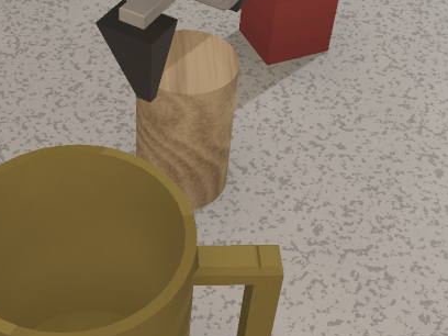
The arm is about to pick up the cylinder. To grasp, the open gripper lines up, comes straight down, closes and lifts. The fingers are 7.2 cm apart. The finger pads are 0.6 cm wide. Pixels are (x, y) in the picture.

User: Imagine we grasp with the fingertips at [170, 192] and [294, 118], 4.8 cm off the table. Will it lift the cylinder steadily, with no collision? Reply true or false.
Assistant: false
